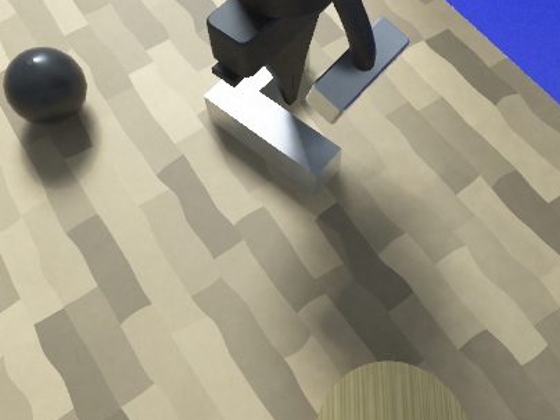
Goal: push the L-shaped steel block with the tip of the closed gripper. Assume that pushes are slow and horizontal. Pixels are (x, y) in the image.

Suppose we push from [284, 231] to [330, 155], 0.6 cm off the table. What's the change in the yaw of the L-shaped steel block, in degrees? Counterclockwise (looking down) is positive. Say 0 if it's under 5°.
27
